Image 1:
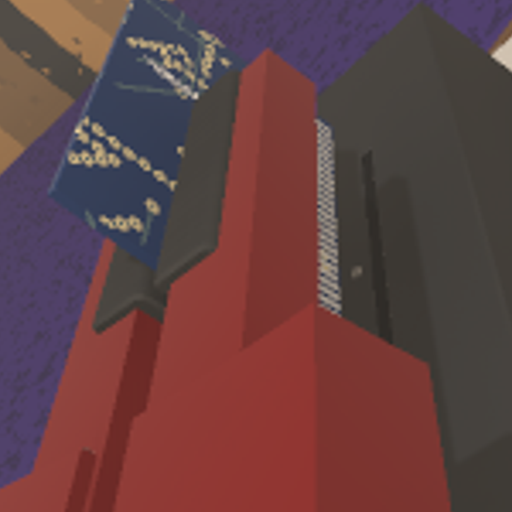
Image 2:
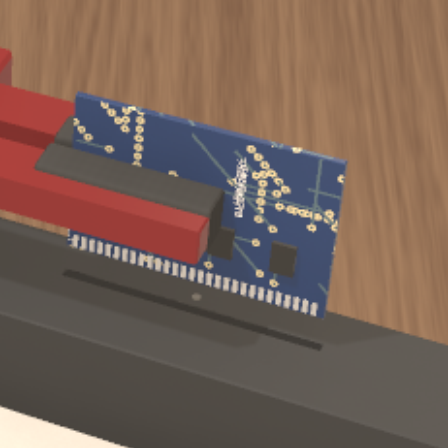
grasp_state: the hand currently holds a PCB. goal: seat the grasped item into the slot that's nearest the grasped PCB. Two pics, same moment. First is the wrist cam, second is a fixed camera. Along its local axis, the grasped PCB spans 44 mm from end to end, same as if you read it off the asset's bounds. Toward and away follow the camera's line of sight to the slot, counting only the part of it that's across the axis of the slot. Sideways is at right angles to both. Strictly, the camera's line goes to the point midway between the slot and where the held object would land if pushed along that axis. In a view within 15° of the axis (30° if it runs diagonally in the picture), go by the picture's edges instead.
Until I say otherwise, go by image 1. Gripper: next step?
It's lined up and straight, so guide it straight in.
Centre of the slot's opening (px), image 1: (376, 258)
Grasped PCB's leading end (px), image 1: (334, 232)
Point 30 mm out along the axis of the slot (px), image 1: (224, 157)
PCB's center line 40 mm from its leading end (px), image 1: (122, 82)
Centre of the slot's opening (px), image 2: (189, 308)
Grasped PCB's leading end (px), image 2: (193, 279)
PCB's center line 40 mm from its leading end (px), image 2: (207, 139)
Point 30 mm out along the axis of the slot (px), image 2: (199, 206)
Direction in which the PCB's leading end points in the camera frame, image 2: [0.09, 0.77, 0.63]
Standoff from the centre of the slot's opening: 9 mm
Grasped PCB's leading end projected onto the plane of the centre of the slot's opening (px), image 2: (190, 308)
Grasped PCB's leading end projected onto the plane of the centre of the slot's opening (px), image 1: (375, 258)
